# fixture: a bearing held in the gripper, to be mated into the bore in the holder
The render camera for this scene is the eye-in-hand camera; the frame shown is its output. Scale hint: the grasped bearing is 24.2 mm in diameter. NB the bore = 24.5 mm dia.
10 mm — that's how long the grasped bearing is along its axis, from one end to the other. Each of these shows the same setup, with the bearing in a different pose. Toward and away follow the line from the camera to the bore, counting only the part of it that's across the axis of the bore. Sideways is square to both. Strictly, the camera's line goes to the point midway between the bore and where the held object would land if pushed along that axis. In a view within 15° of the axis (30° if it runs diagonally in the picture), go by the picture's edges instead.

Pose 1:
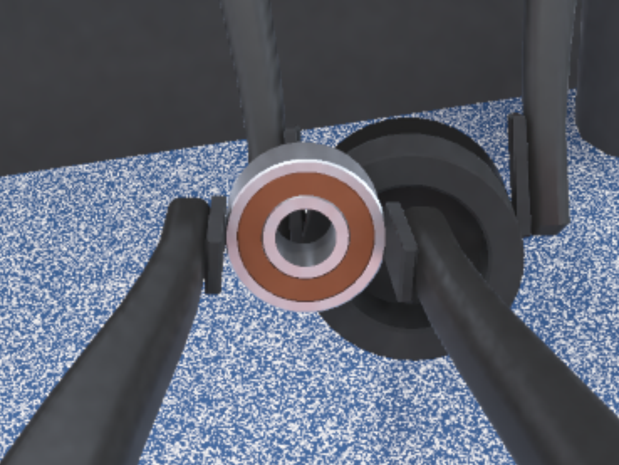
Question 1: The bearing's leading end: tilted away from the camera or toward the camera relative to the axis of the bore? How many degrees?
away, 1°
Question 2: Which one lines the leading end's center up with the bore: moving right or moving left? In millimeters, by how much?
right, 17.3 mm

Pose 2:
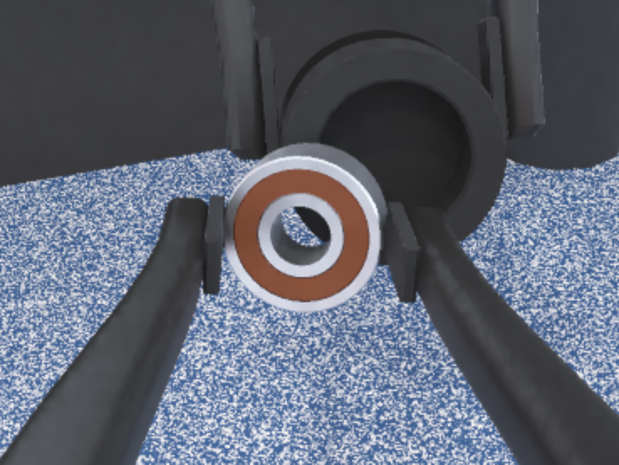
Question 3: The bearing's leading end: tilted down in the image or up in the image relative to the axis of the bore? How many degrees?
0°
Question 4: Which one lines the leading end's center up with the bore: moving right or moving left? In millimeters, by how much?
right, 13.3 mm

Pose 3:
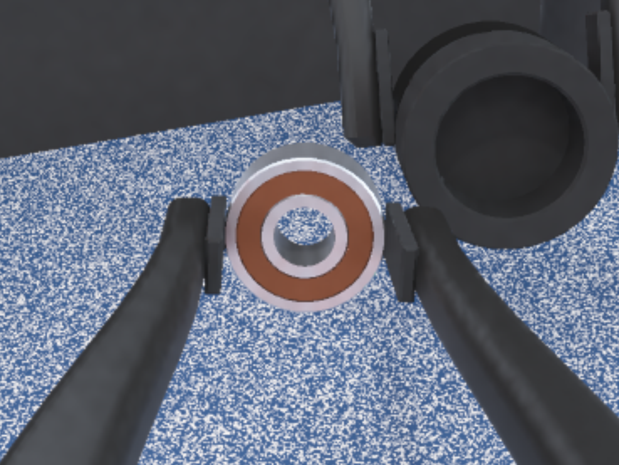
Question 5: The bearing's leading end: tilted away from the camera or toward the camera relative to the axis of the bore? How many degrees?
away, 2°
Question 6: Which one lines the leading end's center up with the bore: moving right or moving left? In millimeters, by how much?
right, 34.4 mm

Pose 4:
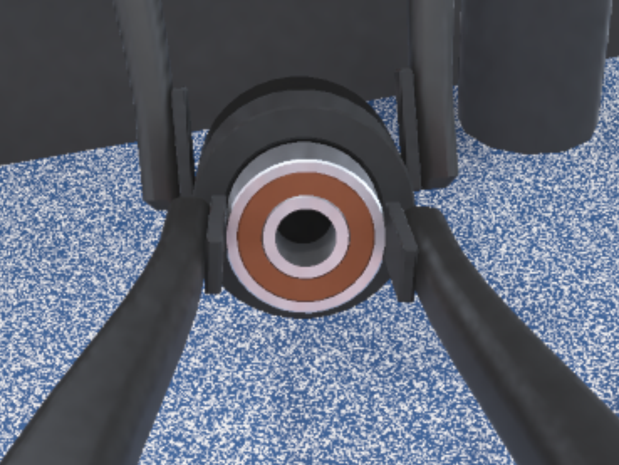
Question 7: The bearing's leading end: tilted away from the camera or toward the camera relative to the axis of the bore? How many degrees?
0°
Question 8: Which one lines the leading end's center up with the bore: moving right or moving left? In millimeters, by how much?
0.0 mm

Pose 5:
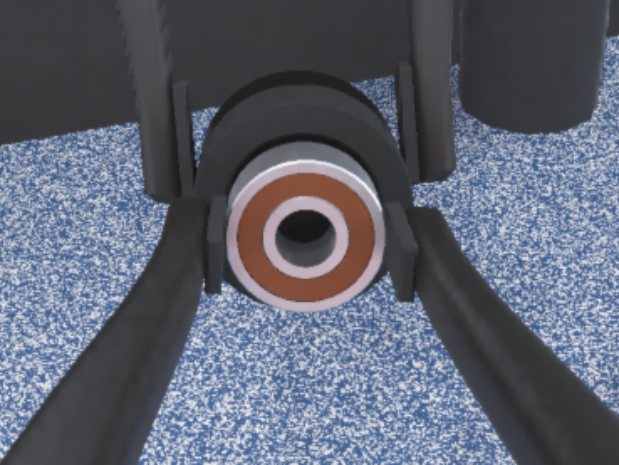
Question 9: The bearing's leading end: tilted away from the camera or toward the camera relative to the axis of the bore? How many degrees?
0°
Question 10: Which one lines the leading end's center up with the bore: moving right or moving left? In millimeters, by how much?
0.0 mm
